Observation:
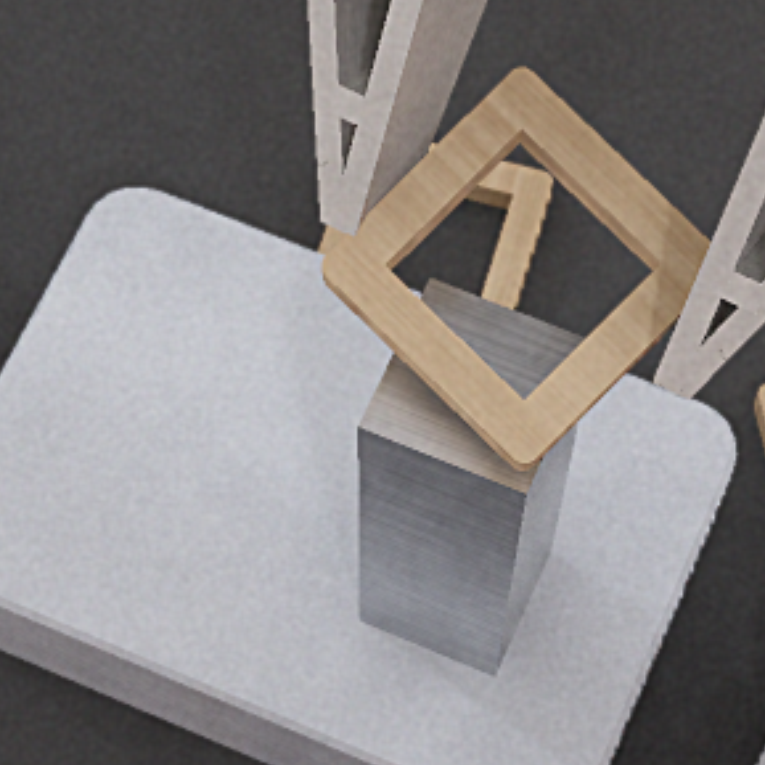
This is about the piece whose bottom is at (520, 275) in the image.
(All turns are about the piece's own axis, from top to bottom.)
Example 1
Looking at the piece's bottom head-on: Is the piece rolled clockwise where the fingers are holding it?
no
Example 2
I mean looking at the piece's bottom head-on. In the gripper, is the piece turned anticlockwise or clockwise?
anticlockwise
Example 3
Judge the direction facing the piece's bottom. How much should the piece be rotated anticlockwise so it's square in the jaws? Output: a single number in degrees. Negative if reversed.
-17
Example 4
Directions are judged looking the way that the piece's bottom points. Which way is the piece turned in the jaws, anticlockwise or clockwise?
clockwise
